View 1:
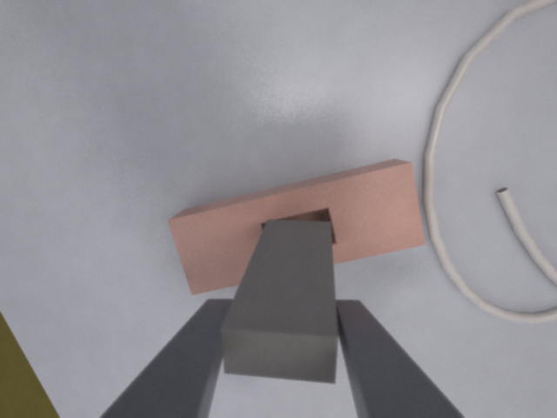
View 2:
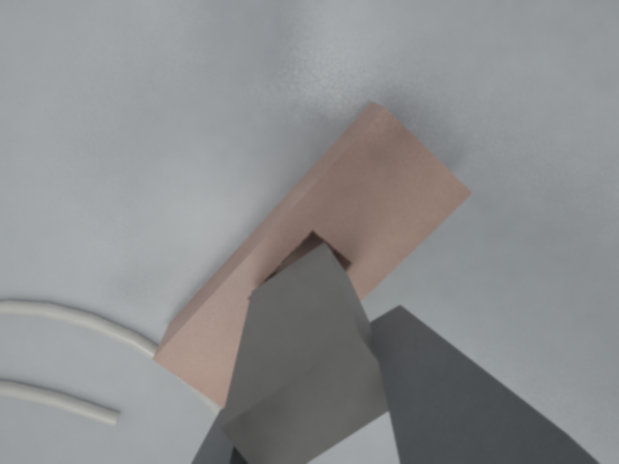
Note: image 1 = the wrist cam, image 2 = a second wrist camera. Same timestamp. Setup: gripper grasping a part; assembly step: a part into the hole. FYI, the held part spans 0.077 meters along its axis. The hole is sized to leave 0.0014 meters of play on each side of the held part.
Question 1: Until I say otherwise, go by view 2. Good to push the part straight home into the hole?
No. Tilt the part's tail end 9 deg away from the viewer, pivoting on its tip. Twist it 14 deg anticlockwise, as seen from its tail end. Then guide it straight in.
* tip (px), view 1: (298, 235)
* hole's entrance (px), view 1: (298, 233)
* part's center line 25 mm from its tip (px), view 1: (294, 259)
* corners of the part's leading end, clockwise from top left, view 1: (267, 219), (330, 221), (329, 250), (268, 247)
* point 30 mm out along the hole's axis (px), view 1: (300, 255)
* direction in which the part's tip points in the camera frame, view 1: [0.12, -0.33, 0.94]
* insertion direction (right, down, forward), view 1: [0.03, -0.21, 0.98]
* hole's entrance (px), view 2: (299, 281)
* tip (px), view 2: (300, 284)
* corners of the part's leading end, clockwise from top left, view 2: (251, 291), (324, 241), (349, 277), (277, 325)
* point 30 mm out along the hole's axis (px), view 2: (302, 327)
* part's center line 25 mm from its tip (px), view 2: (303, 310)
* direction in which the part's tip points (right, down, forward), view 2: [-0.04, -0.18, 0.98]
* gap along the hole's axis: 2.4 mm
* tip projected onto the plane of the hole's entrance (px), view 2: (300, 281)
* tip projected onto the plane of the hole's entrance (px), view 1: (298, 233)
